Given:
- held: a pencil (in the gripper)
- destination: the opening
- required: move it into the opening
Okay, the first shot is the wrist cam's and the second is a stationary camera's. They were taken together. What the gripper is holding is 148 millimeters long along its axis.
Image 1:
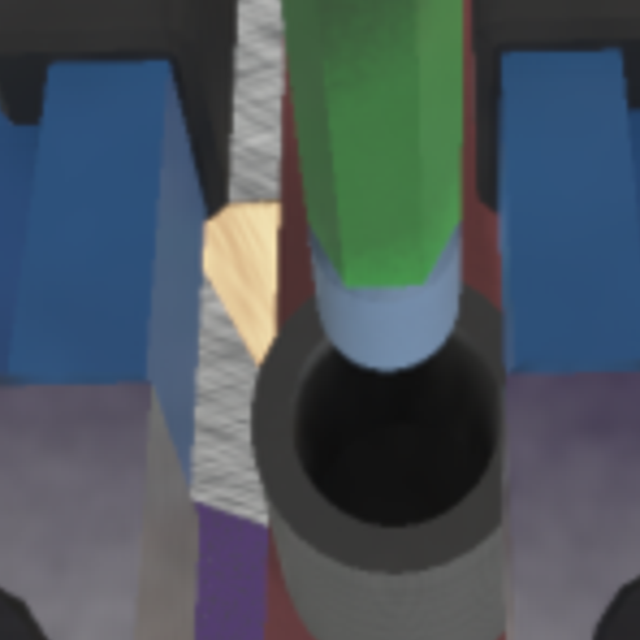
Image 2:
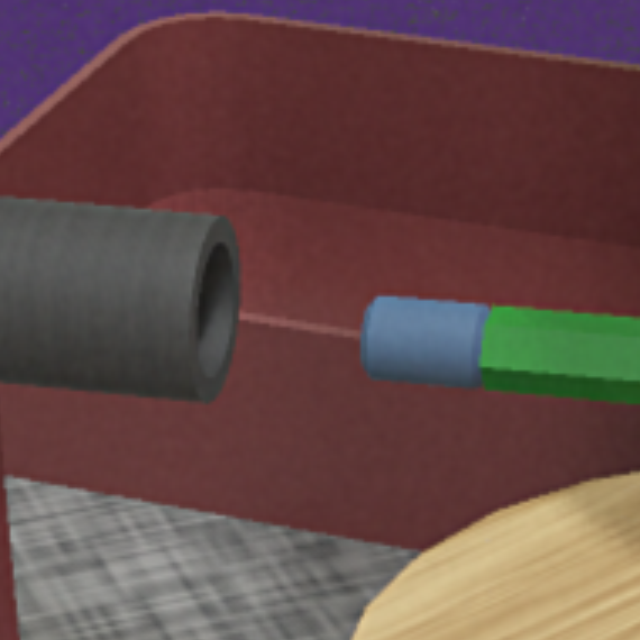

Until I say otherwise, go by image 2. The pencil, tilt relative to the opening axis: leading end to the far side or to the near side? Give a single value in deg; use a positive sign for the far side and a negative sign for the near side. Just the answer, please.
1
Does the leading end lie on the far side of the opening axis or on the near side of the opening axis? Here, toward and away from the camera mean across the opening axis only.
Far side
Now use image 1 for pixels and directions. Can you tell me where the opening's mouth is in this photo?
(395, 413)
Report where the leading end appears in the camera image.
(388, 300)
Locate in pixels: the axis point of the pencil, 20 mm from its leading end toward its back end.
(382, 187)
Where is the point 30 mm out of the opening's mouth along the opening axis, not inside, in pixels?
(382, 264)
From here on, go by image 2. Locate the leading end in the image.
(368, 337)
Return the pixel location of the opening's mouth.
(215, 310)
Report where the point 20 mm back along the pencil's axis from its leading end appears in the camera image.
(532, 351)
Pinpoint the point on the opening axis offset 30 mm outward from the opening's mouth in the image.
(458, 332)
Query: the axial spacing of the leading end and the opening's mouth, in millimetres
19.0 mm
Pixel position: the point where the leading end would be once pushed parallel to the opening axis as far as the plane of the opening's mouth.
(216, 322)
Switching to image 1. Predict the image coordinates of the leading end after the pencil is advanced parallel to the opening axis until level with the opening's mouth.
(396, 390)
